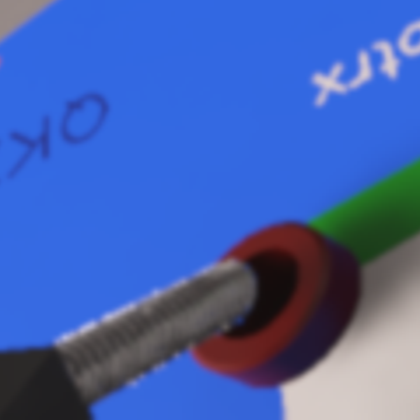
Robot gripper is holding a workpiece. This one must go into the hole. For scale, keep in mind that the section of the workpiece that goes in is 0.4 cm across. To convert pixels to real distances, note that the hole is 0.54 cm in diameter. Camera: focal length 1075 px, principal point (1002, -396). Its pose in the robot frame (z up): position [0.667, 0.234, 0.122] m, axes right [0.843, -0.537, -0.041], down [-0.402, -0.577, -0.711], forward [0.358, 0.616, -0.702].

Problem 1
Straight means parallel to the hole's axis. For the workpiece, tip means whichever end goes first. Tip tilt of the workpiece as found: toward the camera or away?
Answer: As found, the tip is tilted 13° away from the camera.

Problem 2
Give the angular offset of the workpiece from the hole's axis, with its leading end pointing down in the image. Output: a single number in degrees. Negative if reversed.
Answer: -28

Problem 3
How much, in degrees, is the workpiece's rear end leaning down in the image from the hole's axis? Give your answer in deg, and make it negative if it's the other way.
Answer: 28

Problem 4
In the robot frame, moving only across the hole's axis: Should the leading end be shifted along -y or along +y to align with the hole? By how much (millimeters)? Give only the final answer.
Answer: 0.7 mm +y

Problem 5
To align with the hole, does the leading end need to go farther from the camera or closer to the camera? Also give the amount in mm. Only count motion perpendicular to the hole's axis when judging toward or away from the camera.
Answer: 0.4 mm farther

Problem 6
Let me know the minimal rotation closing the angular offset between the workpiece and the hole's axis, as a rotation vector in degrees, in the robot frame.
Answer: [-27, 15, 0]

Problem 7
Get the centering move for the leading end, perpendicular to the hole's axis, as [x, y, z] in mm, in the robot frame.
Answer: [0.3, 0.7, 0.0]

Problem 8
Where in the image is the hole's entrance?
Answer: (256, 292)

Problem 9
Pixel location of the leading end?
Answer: (226, 293)

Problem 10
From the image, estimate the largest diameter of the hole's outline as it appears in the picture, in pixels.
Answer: 109

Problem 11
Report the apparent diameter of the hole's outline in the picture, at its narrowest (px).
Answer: 66

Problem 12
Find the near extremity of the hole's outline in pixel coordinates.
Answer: (287, 307)

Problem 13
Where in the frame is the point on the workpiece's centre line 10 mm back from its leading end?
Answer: (101, 359)

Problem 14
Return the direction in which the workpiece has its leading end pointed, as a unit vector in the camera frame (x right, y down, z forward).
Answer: [0.00, 0.25, 0.97]

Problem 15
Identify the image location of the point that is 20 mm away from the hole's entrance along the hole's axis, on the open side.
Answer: (63, 196)

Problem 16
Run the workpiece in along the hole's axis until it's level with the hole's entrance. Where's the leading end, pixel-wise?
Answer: (252, 305)
